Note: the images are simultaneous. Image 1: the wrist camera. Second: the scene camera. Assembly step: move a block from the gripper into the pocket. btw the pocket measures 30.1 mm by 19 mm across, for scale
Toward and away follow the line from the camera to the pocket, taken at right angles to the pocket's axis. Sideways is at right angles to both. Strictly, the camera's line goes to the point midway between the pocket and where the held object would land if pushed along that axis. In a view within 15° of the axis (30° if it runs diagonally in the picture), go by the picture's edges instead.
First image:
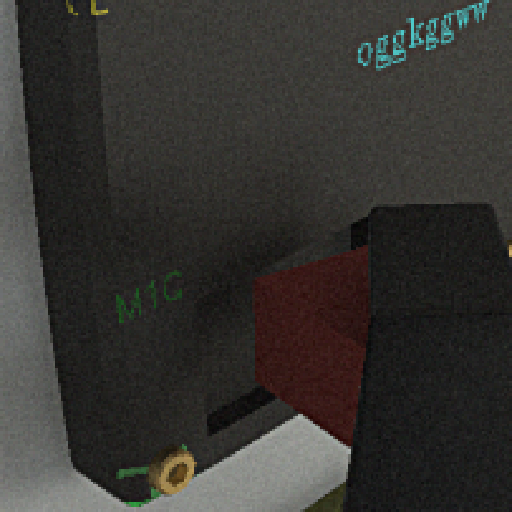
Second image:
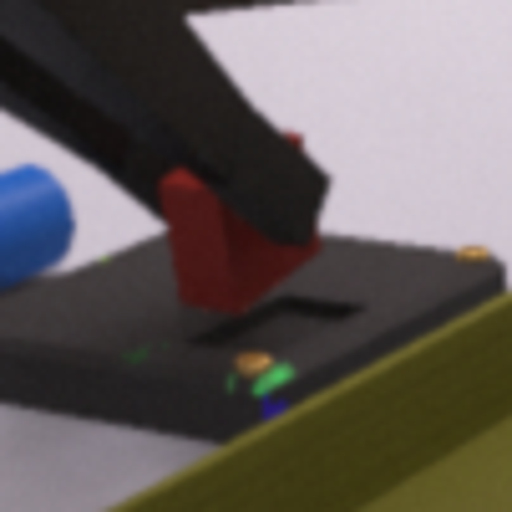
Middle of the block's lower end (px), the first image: (339, 301)
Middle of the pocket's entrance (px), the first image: (293, 323)
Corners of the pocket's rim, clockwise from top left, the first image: (196, 300), (371, 214), (373, 339), (208, 437)
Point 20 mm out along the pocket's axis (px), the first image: (428, 376)
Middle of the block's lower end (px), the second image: (252, 278)
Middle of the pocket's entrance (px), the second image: (278, 324)
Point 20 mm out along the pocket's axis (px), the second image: (272, 207)
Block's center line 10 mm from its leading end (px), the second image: (243, 224)
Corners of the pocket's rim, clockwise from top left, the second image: (181, 342), (284, 293), (371, 306), (272, 357)
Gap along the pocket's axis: 7.1 mm
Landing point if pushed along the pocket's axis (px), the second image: (254, 319)
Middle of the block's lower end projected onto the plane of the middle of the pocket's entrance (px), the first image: (294, 283)

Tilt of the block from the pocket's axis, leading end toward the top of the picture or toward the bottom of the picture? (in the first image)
Up

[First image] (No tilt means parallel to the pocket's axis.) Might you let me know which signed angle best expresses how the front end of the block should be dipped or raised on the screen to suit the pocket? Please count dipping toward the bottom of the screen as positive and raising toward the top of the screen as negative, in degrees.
+7°

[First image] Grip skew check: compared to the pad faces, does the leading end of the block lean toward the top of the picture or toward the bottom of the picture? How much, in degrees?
3° up

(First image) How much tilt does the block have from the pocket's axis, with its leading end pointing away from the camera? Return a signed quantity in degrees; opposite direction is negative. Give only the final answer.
9

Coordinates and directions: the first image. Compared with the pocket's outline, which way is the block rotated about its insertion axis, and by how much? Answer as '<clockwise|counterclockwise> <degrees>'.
clockwise 3
